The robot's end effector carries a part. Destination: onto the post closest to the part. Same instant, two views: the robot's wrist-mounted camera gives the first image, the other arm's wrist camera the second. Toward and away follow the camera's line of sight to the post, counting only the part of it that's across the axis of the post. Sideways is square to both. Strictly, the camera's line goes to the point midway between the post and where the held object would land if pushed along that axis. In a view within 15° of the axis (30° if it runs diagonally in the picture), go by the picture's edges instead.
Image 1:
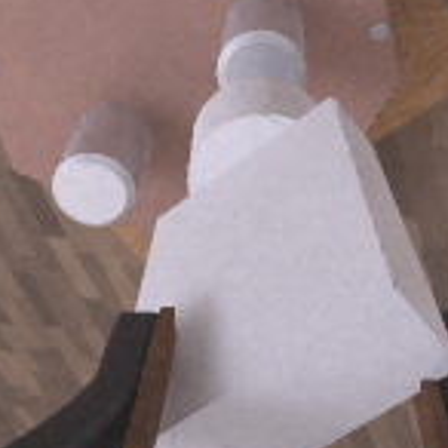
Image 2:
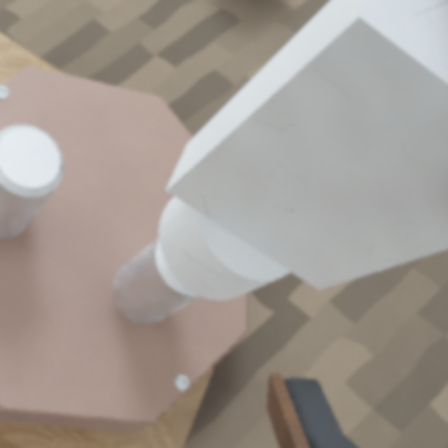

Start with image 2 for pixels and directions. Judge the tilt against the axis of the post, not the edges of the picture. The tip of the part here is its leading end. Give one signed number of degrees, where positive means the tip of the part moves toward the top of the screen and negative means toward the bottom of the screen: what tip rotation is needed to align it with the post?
-2.5

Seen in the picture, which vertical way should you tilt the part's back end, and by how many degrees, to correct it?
Up, 2.5°

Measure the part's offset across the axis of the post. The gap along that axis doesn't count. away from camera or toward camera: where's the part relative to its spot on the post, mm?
toward camera, 6.8 mm

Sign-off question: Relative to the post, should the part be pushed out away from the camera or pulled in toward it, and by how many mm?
Out away from the camera, 6.8 mm
